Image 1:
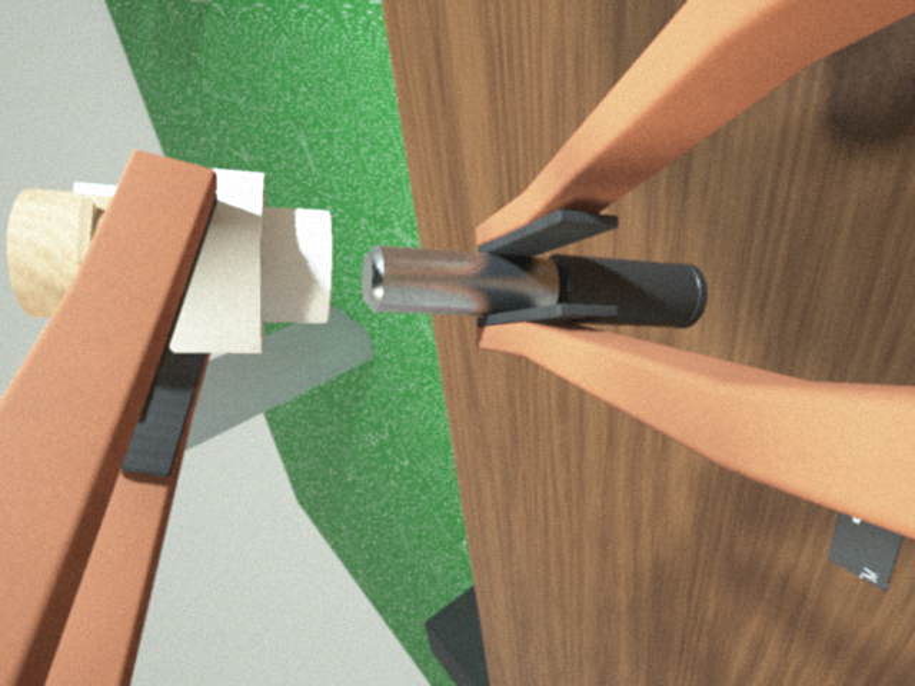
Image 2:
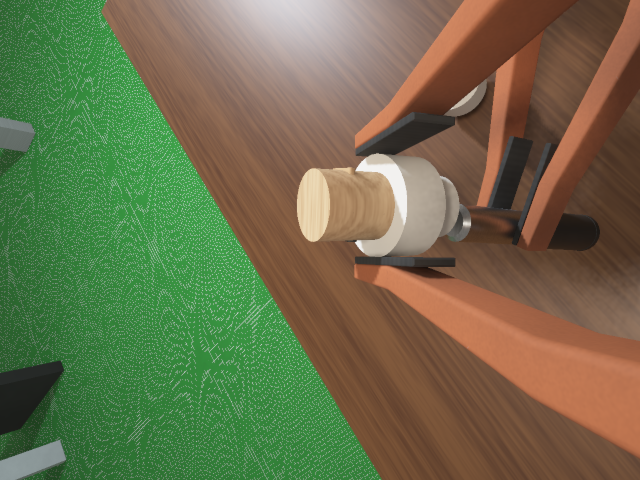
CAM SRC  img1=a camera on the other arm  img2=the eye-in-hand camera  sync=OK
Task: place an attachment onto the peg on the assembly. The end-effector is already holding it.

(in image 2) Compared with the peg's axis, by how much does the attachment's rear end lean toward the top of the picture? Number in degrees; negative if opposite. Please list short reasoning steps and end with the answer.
Leading end at x=436, y=206
50 mm back along its center line: x=319, y=205
If it were straight, that would be at x=321, y=194
The difference has a component of 10.6 px toward the bottom of the picture
At about 3.13 px/mm, that's 10.6 / 3.13 = 3.4 mm
Its rear end leans asin(3.4 / 50) = 4° that way, so its leading end points toward the top of the picture
=> -4
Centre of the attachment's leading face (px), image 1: x=327, y=268
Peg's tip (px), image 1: x=366, y=278
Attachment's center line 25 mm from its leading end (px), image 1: x=197, y=261
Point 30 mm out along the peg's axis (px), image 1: x=221, y=269
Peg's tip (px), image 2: x=452, y=222
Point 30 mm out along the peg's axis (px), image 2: x=391, y=217
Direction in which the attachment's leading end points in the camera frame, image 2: [0.88, -0.03, 0.47]
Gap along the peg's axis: 9.4 mm
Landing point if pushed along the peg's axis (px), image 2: x=454, y=208
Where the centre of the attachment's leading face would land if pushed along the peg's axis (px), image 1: x=372, y=270
